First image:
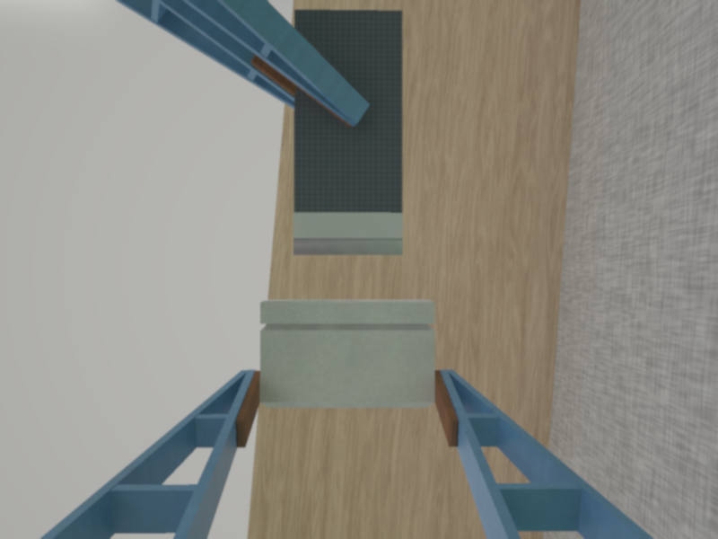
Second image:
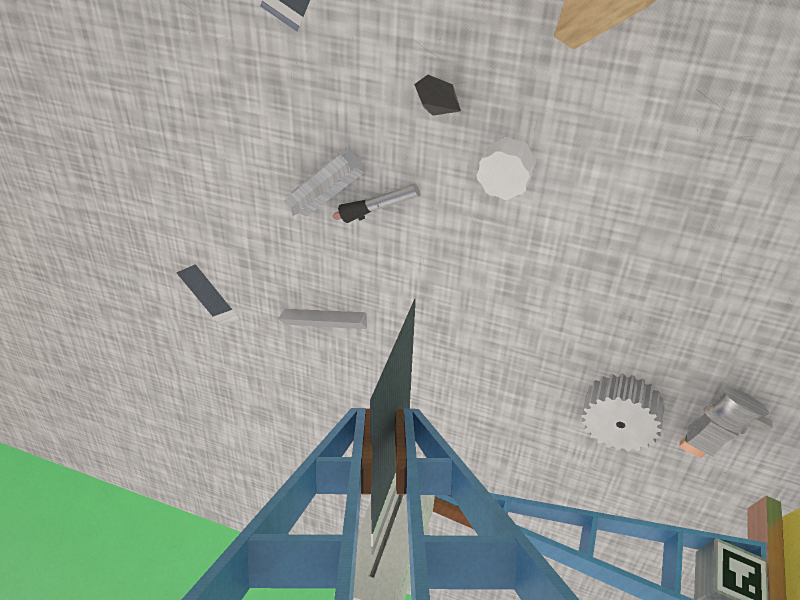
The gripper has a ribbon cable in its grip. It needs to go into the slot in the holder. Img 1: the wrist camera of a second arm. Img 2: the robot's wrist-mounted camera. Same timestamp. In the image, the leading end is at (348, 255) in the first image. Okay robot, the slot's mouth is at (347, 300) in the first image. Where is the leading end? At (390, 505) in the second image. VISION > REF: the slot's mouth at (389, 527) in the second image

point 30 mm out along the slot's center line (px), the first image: (347, 172)
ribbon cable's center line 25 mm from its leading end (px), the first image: (348, 148)
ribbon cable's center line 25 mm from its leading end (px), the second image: (391, 447)
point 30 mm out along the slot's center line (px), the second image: (391, 461)
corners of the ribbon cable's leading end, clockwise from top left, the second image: (404, 463), (406, 464), (374, 552), (372, 551)
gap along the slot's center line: 10.6 mm
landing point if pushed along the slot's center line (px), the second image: (389, 527)
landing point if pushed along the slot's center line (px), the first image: (348, 300)
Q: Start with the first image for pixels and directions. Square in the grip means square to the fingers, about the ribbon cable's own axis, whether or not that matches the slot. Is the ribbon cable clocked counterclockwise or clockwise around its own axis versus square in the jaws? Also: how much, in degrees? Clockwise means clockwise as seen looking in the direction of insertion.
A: 18° clockwise
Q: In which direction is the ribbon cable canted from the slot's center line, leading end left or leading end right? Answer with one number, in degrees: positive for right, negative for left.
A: 0
